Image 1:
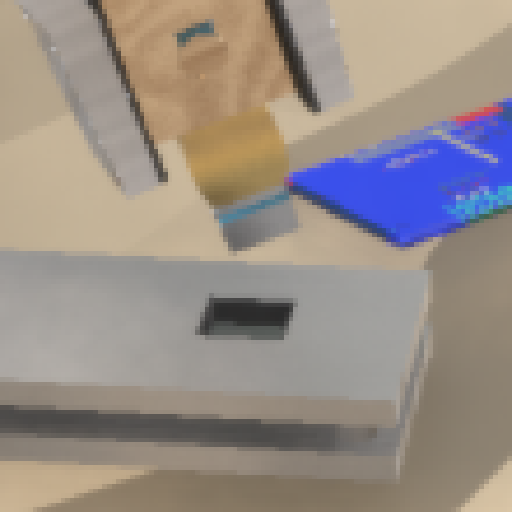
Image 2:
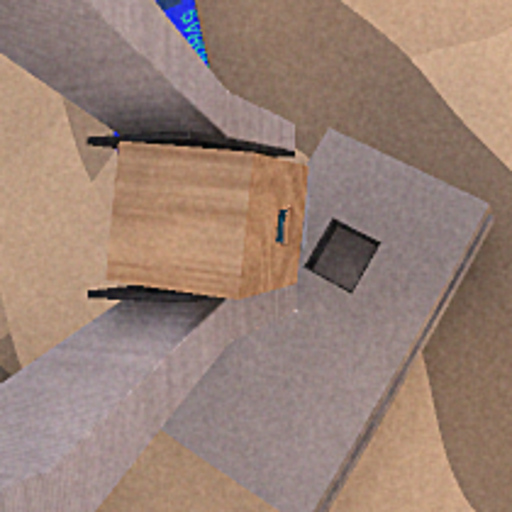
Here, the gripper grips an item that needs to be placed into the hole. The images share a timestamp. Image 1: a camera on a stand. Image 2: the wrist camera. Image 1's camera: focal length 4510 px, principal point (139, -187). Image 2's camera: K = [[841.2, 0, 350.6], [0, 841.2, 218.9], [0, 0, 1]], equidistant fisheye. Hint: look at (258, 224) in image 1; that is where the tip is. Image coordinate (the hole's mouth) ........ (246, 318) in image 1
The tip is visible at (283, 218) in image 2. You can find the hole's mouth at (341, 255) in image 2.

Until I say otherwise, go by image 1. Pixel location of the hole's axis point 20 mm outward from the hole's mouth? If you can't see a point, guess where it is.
(242, 169)
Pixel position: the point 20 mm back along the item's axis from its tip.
(212, 93)
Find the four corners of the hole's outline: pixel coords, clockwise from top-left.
(212, 298), (292, 302), (280, 338), (199, 334)
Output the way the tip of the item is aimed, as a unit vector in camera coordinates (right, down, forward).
[0.29, 0.84, 0.45]
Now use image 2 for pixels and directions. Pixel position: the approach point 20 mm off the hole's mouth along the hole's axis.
(310, 223)
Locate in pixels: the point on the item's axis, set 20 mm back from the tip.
(248, 218)
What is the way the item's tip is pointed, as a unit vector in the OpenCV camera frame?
[0.20, 0.00, 0.98]
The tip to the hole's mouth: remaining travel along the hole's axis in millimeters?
7.9 mm
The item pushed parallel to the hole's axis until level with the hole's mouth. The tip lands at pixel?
(297, 231)
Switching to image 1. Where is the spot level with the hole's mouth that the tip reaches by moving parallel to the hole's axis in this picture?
(259, 281)
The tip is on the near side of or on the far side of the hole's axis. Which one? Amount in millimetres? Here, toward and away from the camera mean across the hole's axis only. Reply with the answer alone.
10.1 mm to the far side
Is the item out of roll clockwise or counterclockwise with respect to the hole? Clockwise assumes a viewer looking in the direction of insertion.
counterclockwise
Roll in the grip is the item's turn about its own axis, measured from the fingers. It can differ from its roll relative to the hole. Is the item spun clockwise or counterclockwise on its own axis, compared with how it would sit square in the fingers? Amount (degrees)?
7° clockwise
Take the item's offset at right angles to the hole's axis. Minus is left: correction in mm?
-1.7 mm
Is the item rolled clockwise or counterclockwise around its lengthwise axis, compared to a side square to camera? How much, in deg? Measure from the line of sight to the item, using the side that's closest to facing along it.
Unclear from this view: probably between 12° clockwise and 18° counterclockwise. A closer look or another angle would help.
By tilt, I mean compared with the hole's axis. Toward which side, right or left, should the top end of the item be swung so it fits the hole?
right
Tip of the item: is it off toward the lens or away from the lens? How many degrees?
Away from the lens, 9°
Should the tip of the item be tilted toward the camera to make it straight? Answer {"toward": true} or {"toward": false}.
{"toward": true}
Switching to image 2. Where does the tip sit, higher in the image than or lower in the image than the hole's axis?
higher
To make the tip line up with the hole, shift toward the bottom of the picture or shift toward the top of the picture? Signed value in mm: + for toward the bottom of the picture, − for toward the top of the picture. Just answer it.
5.3
